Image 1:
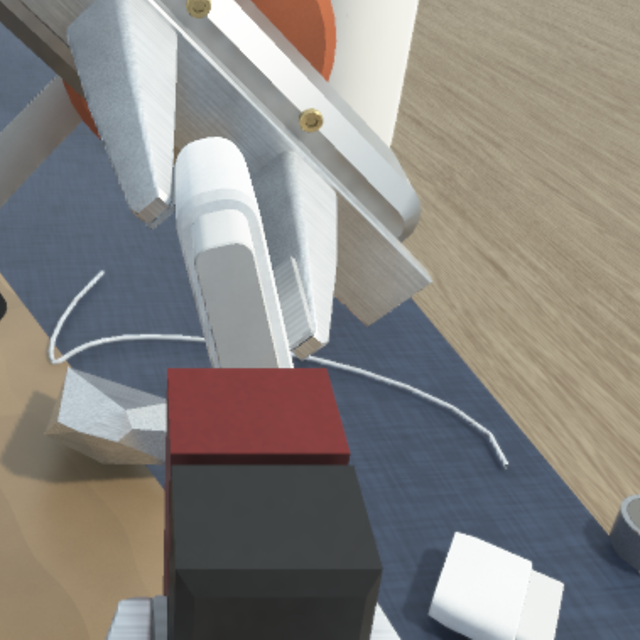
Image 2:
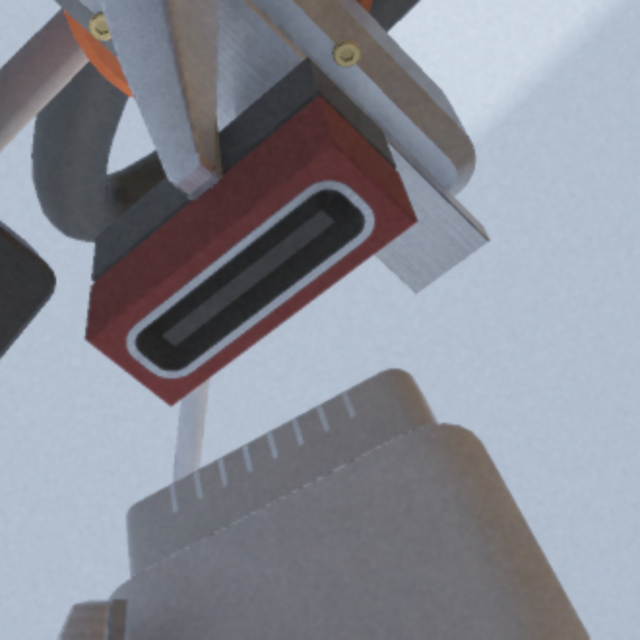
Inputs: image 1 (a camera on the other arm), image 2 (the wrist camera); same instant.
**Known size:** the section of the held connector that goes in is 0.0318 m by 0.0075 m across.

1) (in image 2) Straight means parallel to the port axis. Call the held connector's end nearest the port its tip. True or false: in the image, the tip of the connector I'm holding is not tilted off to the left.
False
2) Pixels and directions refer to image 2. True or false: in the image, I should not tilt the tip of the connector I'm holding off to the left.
True
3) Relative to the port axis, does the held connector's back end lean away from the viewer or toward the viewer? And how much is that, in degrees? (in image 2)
Toward, 3°
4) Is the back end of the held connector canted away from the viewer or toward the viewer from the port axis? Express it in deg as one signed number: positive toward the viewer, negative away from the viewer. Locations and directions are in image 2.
3
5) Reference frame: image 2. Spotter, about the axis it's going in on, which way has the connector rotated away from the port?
Clockwise
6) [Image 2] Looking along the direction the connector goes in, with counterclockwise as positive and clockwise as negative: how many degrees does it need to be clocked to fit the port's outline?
14°
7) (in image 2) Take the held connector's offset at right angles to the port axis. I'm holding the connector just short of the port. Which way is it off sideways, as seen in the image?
Right.
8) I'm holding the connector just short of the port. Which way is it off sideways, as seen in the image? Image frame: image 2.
Right.
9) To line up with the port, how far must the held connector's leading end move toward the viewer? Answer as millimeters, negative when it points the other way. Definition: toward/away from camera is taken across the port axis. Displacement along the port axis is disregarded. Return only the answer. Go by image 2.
3.9
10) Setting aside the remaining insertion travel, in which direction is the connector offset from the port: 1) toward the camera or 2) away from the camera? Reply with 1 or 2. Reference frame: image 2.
2
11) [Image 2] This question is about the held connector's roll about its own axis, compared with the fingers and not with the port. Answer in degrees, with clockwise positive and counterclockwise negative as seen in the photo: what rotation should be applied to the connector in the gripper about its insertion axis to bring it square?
+30°
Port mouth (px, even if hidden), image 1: [236, 514]
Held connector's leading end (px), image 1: [247, 355]
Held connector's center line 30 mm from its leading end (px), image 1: [228, 252]
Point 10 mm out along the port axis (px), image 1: [227, 444]
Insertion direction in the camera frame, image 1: [0.00, 0.47, -0.89]
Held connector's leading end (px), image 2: [274, 461]
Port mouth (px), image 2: [246, 284]
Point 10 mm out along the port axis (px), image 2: [252, 339]
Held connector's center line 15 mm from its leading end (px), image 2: [307, 583]
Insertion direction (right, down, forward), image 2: [0.00, -0.45, 0.89]
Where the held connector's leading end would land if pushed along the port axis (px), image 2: [256, 310]
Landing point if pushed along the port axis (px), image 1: [271, 502]
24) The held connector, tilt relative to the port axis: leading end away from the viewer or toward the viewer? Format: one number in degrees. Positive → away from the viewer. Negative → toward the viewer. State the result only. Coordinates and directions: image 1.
-7
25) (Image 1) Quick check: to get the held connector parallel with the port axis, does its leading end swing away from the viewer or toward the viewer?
Away
